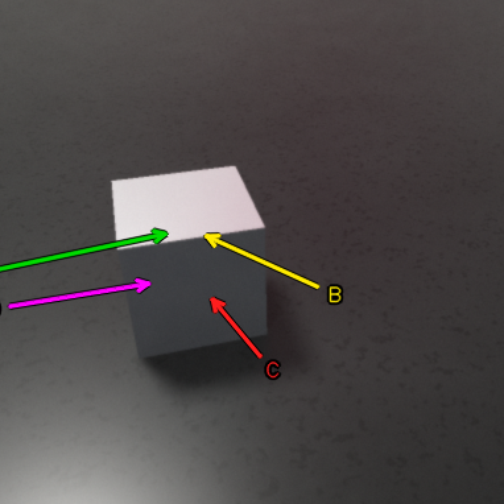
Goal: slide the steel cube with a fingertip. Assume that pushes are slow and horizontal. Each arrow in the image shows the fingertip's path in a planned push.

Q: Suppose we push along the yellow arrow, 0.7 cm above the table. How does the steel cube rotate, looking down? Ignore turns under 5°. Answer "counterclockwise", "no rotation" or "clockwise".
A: counterclockwise
